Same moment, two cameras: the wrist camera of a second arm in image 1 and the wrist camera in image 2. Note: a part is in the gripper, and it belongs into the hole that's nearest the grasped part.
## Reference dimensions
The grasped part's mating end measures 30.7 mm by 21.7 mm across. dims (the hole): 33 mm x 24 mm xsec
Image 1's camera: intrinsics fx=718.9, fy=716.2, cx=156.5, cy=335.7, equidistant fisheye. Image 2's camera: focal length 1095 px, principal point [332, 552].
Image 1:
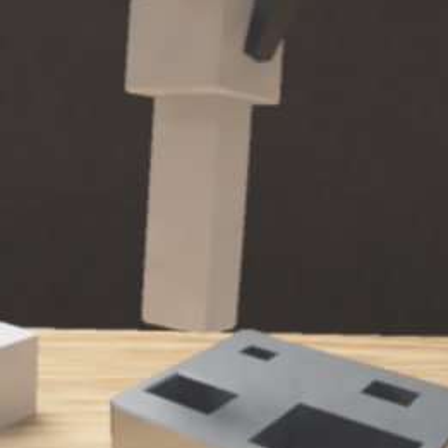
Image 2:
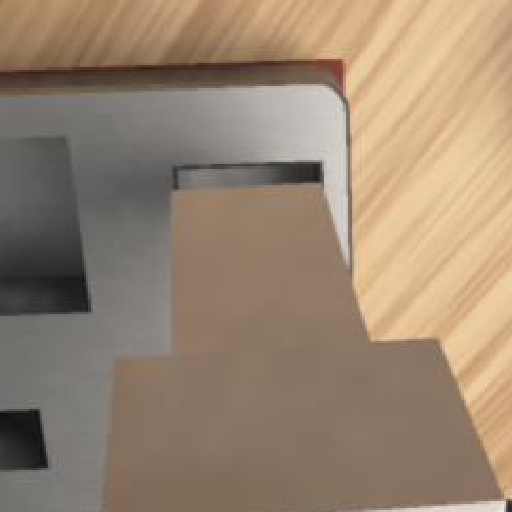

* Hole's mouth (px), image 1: [192, 391]
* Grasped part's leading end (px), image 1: [188, 325]
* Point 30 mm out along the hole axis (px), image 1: [194, 325]
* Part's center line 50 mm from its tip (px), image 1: [196, 200]
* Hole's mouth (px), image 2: [251, 220]
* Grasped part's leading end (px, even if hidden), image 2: [249, 235]
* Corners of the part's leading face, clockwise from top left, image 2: [177, 193], [315, 186], [317, 275], [186, 282]
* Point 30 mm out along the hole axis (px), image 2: [249, 251]
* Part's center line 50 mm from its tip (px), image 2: [265, 346]
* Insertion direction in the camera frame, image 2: [-0.05, -0.48, 0.87]
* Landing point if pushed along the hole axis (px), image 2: [251, 205]
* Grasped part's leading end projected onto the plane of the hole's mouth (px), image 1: [186, 394]
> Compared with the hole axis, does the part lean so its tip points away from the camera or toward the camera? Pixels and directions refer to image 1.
Toward
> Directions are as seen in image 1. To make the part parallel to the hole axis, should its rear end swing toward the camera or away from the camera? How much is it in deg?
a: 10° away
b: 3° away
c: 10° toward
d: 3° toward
c
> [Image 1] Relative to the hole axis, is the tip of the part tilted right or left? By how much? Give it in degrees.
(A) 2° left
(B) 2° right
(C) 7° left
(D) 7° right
A
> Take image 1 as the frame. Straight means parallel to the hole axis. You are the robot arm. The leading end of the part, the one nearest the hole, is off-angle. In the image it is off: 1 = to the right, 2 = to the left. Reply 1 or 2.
2
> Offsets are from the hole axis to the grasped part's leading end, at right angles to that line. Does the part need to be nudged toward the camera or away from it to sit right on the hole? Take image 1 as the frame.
Away from it
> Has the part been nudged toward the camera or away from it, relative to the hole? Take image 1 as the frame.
Toward it
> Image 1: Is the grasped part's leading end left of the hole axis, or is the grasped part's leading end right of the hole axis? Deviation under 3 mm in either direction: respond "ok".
ok
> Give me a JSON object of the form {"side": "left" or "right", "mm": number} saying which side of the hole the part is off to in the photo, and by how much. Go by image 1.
{"side": "left", "mm": 2.4}
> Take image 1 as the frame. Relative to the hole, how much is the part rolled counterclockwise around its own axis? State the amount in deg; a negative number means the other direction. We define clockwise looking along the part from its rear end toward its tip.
0
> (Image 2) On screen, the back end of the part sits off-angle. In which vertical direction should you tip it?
Up
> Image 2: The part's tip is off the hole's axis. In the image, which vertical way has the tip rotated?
Up
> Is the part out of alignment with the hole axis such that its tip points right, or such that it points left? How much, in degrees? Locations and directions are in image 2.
Left, 4°
